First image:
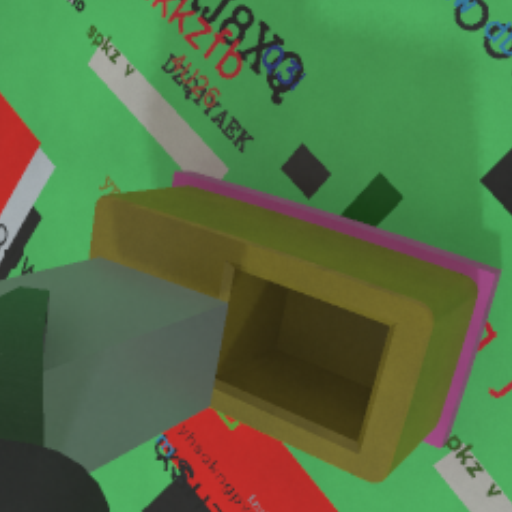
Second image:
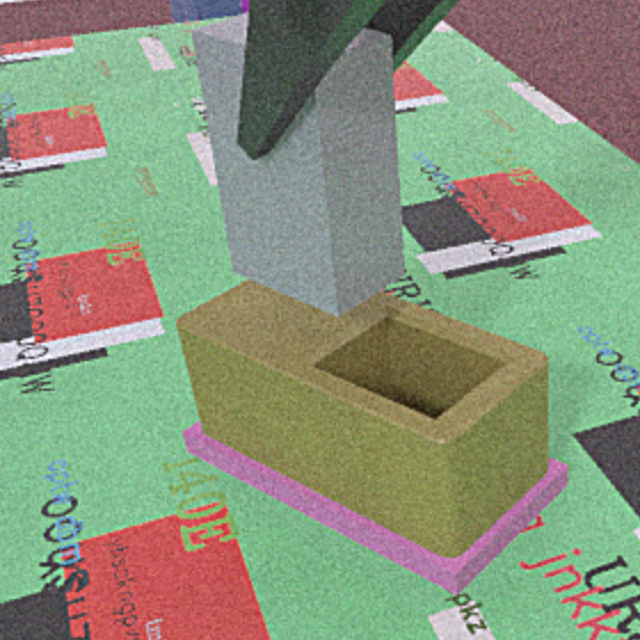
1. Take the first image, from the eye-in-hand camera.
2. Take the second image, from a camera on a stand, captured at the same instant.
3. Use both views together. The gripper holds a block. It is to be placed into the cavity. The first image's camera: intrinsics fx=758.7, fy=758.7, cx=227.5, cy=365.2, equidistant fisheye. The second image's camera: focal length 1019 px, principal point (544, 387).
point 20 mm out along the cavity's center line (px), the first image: (251, 376)
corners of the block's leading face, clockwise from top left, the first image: (100, 256), (229, 302), (210, 406), (89, 352)
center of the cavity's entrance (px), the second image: (408, 358)
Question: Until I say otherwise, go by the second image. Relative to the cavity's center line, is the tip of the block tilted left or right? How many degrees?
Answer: left, 1 deg
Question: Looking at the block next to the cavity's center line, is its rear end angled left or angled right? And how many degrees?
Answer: right, 1 deg
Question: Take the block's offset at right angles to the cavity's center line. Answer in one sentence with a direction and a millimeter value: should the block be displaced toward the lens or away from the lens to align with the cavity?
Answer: It should be displaced 22 mm toward the lens.
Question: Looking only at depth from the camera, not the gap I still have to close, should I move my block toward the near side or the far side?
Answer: Toward the near side.
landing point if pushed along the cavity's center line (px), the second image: (326, 325)
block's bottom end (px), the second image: (319, 274)
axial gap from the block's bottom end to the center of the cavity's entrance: 17 mm
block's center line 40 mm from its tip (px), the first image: (44, 370)
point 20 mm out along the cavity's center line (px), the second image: (403, 297)
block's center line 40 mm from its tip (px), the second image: (304, 142)
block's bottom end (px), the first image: (153, 329)
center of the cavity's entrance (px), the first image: (291, 355)
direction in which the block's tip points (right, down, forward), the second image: [-0.03, 0.81, 0.59]
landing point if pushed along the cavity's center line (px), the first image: (192, 316)
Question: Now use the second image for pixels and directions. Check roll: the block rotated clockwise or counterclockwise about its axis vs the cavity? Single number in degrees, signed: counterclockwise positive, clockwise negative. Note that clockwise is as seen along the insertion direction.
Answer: 1
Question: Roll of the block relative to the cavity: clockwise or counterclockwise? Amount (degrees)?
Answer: counterclockwise, 1 deg
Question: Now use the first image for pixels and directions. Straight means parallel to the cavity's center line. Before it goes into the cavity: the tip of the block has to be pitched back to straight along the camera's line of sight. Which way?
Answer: Toward the lens
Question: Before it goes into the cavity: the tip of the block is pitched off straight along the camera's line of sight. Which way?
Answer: Away from the lens
